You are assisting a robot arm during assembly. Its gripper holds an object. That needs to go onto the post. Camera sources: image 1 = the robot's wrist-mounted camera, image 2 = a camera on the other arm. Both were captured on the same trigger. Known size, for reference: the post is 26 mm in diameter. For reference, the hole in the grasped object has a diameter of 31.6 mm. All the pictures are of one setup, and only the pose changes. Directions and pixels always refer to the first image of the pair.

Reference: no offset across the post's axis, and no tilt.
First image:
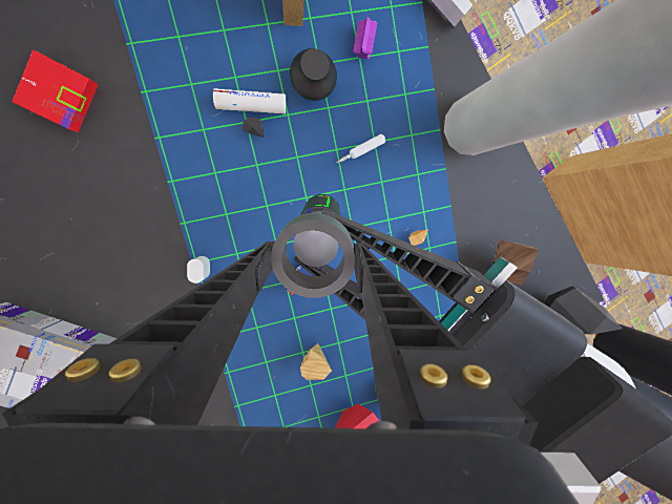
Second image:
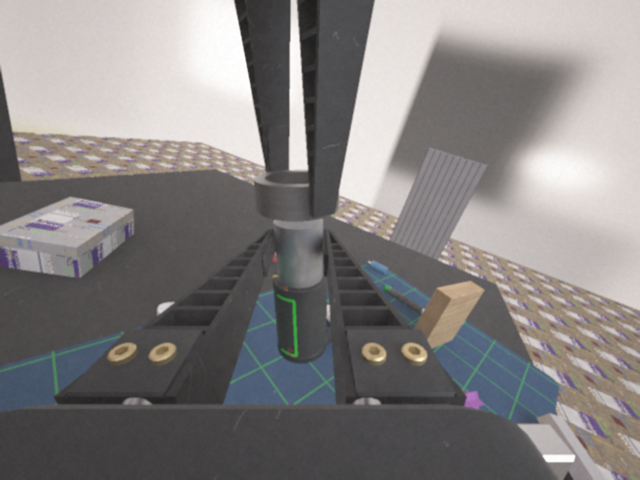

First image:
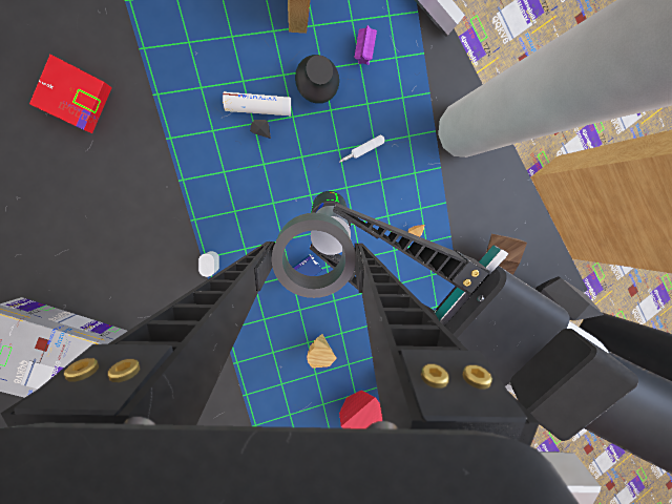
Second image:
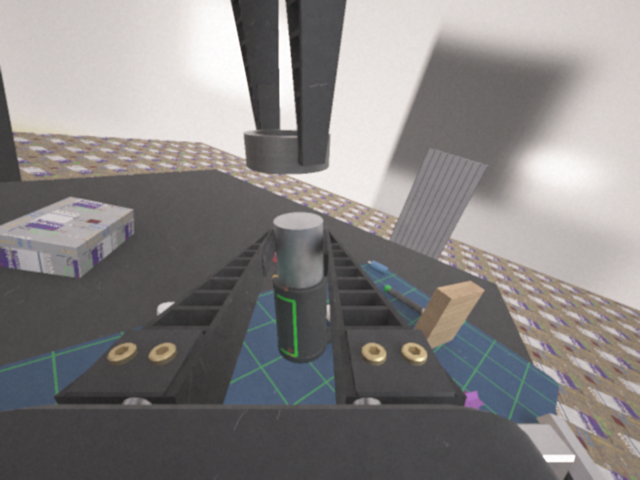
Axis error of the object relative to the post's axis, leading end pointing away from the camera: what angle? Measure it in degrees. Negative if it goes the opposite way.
0
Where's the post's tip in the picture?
(330, 235)
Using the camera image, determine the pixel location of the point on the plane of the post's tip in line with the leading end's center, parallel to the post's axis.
(315, 235)

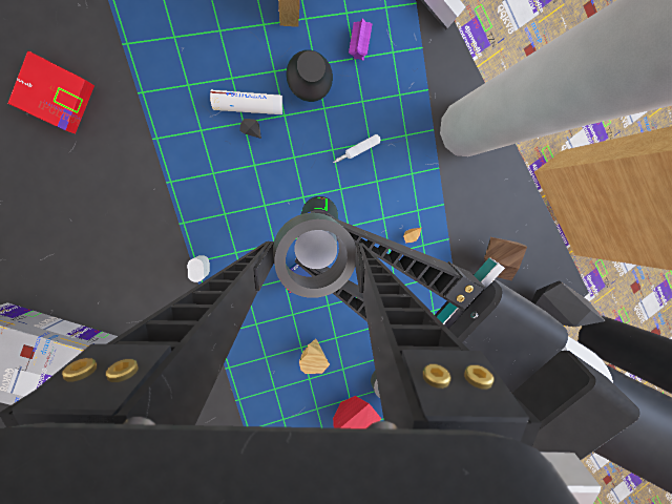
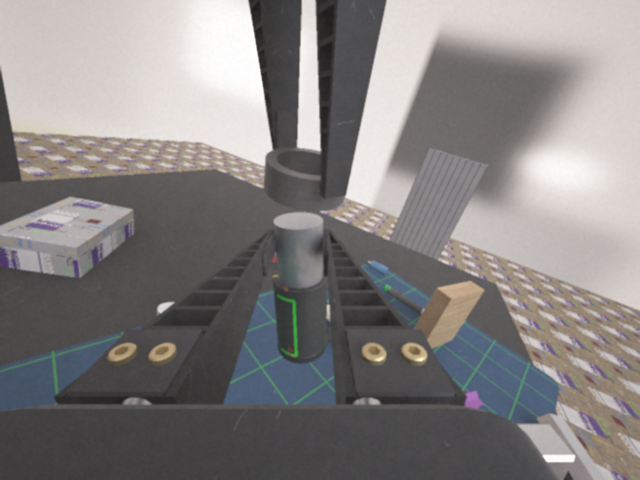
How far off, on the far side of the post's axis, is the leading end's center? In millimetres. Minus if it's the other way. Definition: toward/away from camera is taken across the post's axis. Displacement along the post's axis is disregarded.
-4.9
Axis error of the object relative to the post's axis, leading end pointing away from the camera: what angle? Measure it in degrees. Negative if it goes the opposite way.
4
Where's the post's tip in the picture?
(315, 249)
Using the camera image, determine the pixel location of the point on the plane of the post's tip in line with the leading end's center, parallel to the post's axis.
(312, 241)

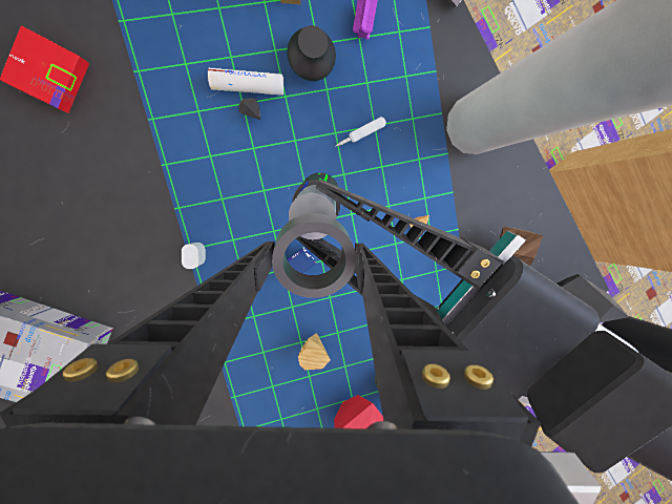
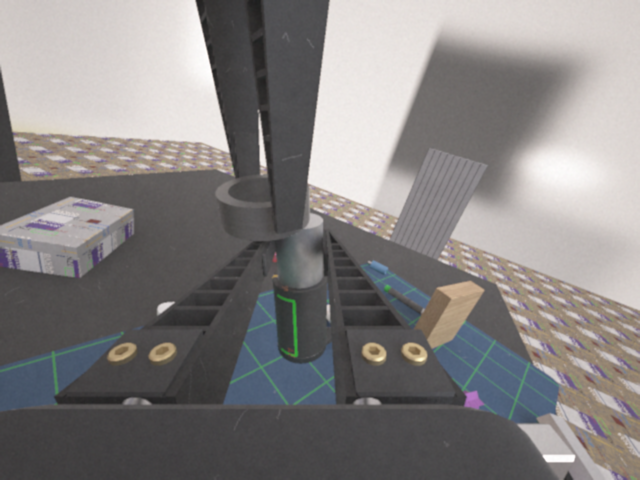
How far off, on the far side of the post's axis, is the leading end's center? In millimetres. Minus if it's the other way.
16.9
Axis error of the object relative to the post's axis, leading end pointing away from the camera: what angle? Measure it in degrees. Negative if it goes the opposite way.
-2
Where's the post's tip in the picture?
(312, 216)
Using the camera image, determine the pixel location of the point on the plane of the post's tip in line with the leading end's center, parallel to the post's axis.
(314, 247)

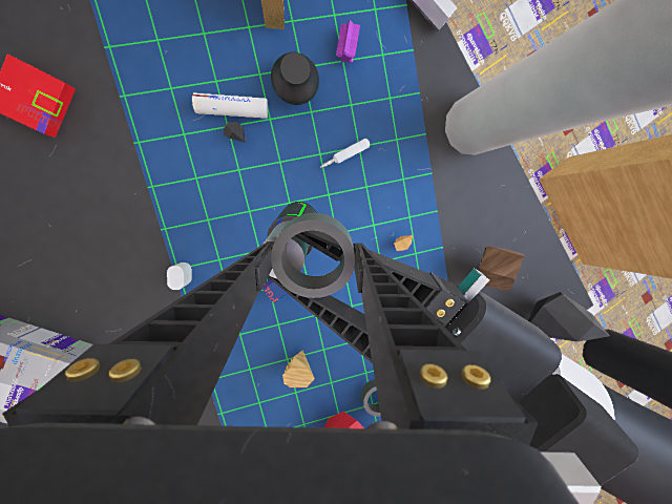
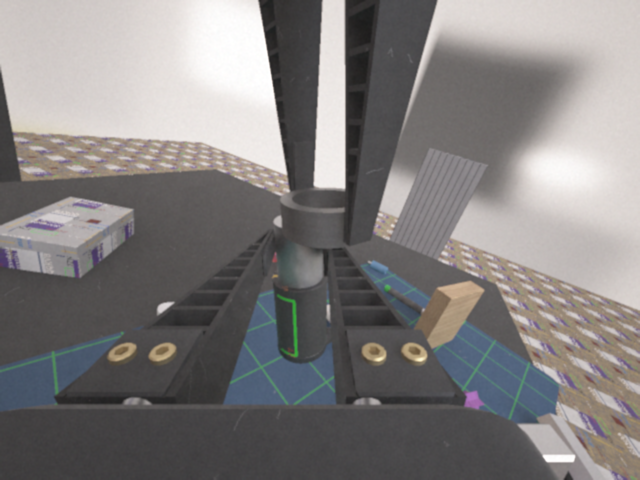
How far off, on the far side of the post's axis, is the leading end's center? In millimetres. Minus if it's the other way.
-11.1
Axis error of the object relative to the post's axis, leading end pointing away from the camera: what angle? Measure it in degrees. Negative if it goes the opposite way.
0
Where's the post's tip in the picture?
(281, 258)
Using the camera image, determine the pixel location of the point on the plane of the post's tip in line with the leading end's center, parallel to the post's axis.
(315, 250)
